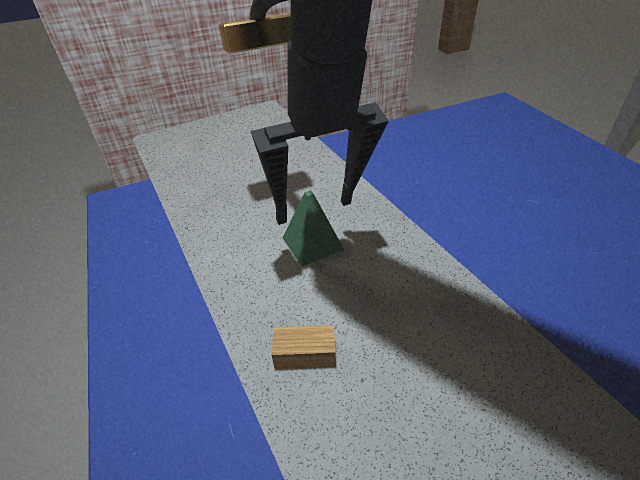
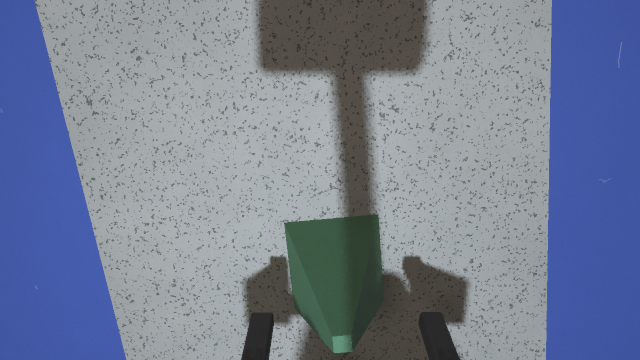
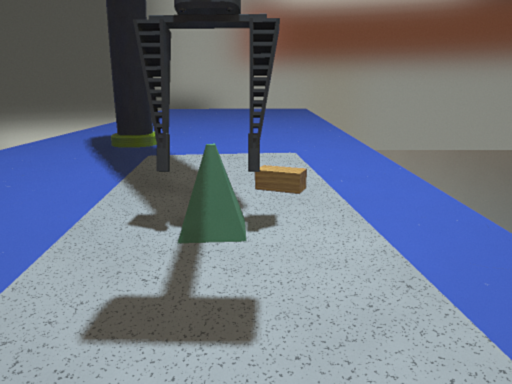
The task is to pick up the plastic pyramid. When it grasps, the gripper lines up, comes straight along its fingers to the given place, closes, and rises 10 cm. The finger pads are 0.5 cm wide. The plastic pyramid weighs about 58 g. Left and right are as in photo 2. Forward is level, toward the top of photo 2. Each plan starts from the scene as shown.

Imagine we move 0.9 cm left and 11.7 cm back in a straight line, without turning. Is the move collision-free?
Yes

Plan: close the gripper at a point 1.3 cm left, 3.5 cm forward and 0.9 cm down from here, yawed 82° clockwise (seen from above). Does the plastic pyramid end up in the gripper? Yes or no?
No

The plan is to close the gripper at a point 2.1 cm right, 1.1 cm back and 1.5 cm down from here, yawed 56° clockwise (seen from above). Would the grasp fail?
Yes.

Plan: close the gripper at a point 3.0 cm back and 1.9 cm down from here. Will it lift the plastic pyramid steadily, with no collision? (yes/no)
no

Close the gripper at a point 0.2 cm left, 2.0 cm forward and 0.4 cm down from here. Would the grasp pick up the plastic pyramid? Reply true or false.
false

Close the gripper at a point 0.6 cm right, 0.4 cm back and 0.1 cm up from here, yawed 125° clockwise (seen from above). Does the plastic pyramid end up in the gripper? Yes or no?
No

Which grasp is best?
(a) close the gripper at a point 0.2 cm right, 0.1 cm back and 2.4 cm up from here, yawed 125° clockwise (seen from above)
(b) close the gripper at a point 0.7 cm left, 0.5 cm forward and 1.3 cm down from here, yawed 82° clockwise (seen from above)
(b)

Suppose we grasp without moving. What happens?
It's held firmly, and lifts cleanly.
